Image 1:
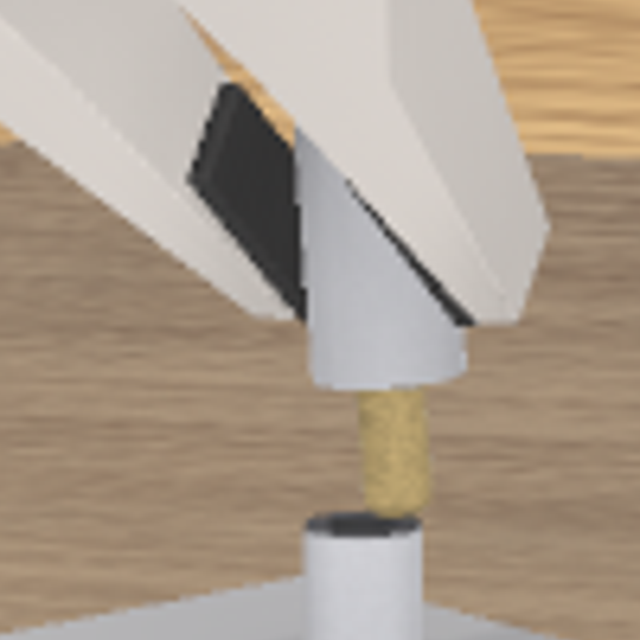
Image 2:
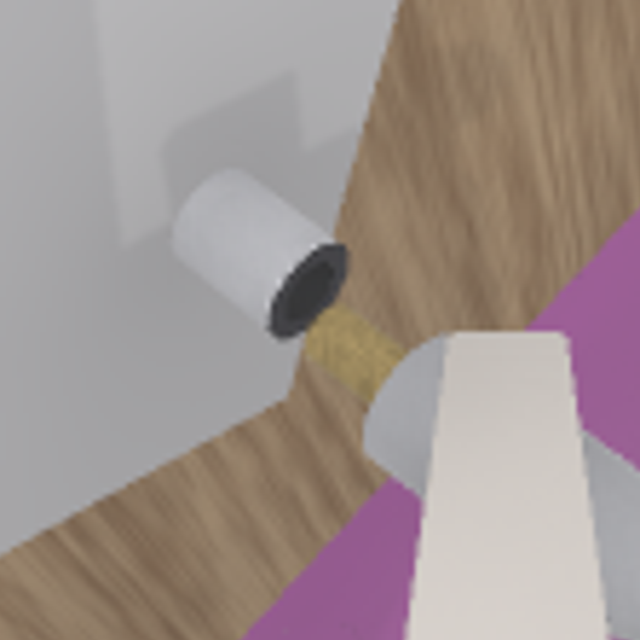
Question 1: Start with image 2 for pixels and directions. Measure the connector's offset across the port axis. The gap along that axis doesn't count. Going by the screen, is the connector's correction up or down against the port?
The correction is up on the screen.

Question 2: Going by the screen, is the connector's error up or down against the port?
The error is down on the screen.

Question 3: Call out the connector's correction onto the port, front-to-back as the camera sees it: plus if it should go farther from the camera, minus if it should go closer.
-3.0 mm

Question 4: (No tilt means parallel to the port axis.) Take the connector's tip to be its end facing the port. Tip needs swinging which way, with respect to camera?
Toward the camera.

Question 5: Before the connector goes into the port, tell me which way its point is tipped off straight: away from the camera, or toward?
Away

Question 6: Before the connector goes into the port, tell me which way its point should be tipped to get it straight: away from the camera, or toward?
Toward
